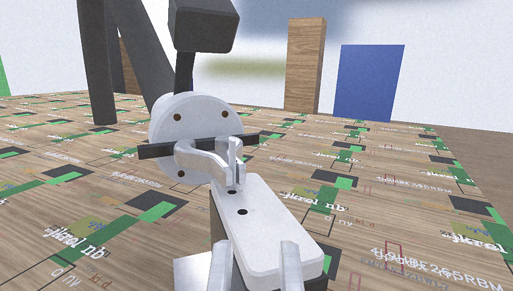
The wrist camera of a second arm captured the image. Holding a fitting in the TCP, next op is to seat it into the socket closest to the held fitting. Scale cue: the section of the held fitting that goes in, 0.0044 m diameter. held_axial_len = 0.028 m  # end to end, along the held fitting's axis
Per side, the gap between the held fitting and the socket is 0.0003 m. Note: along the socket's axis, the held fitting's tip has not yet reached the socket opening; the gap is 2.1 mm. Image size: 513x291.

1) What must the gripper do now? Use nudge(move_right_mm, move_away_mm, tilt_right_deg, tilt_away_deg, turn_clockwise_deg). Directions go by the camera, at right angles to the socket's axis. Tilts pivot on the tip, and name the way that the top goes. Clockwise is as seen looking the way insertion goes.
nudge(-0.2, -0.1, 0, 0, 0)
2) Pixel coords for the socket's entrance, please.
(232,192)
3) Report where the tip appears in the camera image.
(232,188)
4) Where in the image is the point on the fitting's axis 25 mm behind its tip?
(232,145)
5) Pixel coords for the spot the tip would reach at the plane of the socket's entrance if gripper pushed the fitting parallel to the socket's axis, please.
(232,192)
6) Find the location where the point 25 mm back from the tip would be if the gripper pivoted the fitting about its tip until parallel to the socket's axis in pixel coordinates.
(232,145)
